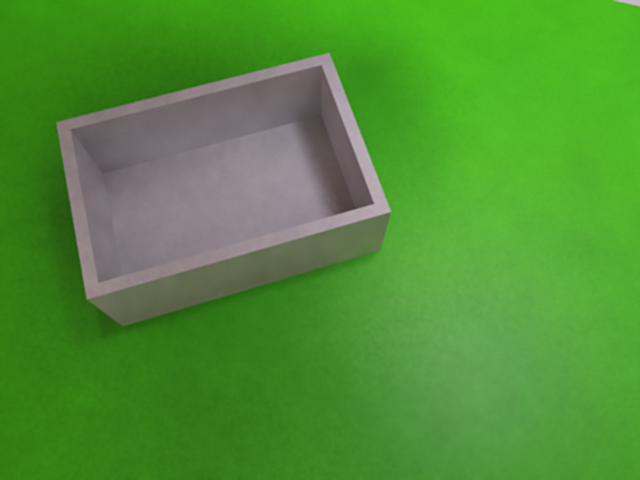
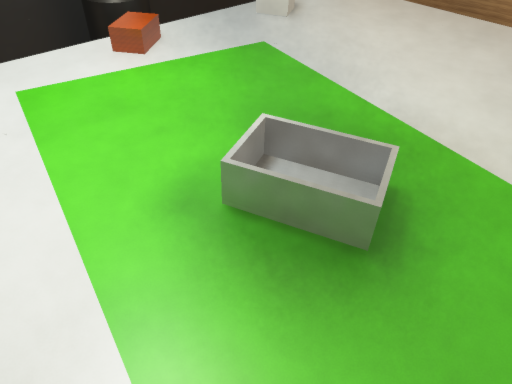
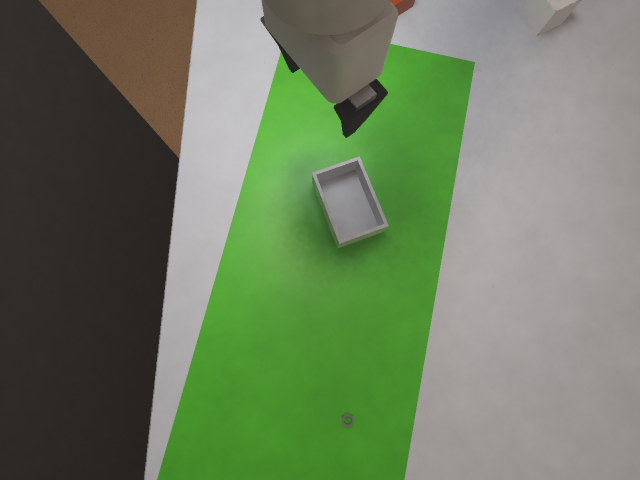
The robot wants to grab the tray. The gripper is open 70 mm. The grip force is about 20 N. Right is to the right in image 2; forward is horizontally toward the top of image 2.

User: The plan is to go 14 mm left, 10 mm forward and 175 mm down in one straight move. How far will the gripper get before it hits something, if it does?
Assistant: About 168 mm
